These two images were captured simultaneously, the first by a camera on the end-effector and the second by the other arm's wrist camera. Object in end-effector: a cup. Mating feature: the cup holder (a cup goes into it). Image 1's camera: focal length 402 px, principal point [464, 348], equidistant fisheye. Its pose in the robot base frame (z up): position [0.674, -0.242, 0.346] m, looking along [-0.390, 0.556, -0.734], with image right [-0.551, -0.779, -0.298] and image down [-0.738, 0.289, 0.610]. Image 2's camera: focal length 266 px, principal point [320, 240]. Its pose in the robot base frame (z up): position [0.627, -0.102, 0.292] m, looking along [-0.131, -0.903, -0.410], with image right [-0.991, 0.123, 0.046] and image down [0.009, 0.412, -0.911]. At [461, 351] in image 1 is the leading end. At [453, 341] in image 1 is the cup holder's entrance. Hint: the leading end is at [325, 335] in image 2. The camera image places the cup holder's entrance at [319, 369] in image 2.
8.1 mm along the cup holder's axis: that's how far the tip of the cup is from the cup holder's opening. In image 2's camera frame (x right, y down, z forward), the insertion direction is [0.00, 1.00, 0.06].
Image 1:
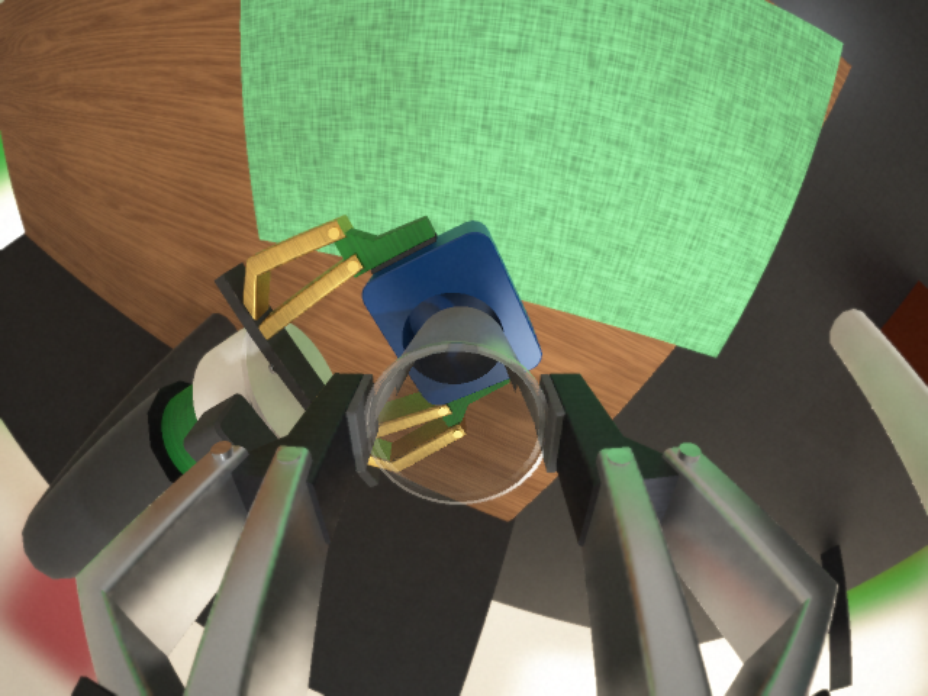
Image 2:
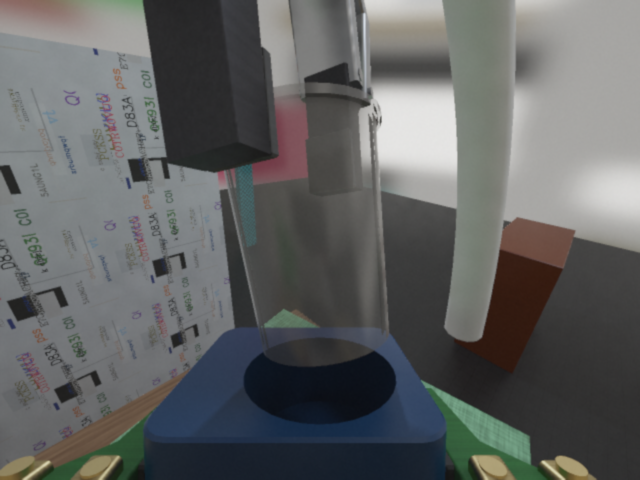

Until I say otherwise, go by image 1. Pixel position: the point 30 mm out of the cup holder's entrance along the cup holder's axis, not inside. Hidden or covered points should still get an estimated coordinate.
[450, 383]

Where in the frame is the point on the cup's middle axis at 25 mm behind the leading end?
[459, 379]

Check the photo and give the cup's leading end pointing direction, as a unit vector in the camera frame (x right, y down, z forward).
[0.01, -0.33, 0.94]

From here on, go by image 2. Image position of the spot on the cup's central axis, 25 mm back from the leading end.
[313, 246]

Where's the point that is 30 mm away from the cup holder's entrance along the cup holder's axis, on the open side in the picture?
[319, 259]

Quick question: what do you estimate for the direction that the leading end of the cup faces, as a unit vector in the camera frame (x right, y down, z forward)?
[0.14, 0.99, 0.01]

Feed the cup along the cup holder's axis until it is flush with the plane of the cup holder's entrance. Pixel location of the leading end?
[325, 363]

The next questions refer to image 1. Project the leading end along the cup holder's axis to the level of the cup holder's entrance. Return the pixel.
[461, 341]

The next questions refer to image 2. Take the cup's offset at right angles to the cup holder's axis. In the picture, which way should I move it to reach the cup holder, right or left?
left

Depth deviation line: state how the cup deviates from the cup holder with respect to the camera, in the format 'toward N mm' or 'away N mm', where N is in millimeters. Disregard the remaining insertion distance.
away 3 mm

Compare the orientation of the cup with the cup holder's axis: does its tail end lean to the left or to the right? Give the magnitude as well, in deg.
8 degrees left

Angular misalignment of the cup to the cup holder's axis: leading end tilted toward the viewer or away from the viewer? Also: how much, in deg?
3 degrees toward
